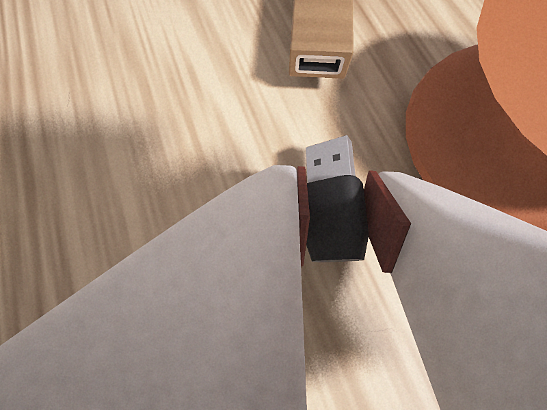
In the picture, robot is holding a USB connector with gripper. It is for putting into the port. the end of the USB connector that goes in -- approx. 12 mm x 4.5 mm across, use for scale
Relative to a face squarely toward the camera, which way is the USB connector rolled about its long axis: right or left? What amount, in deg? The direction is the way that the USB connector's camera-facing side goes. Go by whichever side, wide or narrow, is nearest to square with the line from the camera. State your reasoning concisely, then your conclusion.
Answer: Across its tip, its midline runs from (308, 150) to (349, 138)
Square to the camera, that would run from (306, 147) to (350, 141)
So it's rolled about 18° left
So: left, 18°

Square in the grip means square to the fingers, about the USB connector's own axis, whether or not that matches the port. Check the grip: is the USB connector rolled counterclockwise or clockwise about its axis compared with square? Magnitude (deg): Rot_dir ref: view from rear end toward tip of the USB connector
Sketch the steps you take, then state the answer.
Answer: Across its tip, its midline runs from (308, 150) to (349, 138)
Square in the fingers, that would run from (306, 144) to (349, 143)
So it's rolled about 31° counterclockwise
So: counterclockwise, 31°

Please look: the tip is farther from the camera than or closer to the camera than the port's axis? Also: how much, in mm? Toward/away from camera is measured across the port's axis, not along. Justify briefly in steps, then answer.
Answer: Tip at (328, 144), port at (319, 65)
Gap along the axis ≈ 26.6 mm
Pushed straight in, it lands at (329, 66)
Its miss has a component of 2.4 px farther from the camera
Scale that way ≈ 2.6 px/mm
Offset = 2.4 / 2.6 = 0.9 mm
So: farther, 0.9 mm

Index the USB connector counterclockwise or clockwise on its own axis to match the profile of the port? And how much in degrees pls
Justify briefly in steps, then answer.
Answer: Across its tip, its midline runs from (308, 150) to (349, 138)
Matched to the port, that would run from (306, 144) to (349, 143)
So it's rolled about 31° counterclockwise
So: clockwise, 31°

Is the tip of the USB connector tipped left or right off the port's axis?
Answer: left

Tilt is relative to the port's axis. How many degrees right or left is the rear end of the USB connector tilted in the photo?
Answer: 5° right.
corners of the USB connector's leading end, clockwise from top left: (305, 146), (347, 134), (352, 141), (311, 153)
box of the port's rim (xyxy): [298, 57, 341, 72]
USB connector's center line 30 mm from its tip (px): (336, 253)
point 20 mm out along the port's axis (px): (317, 122)
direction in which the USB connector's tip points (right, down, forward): [-0.01, -0.96, 0.28]
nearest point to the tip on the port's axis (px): (316, 142)
